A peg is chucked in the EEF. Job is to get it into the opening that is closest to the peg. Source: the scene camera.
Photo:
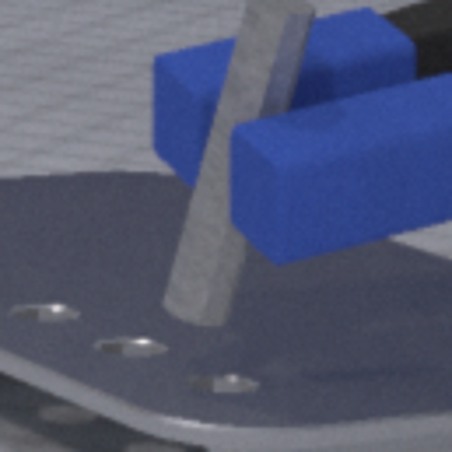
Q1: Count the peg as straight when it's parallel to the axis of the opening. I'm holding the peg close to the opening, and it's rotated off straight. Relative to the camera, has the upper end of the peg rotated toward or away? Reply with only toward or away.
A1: toward

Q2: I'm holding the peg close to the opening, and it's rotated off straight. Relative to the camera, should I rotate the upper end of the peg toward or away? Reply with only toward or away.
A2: away

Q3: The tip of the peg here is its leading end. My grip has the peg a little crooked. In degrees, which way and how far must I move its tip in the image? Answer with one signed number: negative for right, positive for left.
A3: -12°

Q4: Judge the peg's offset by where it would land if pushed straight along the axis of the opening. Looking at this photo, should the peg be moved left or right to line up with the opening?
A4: It should be moved right.

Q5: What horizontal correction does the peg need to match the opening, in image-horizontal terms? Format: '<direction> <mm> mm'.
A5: right 3.2 mm
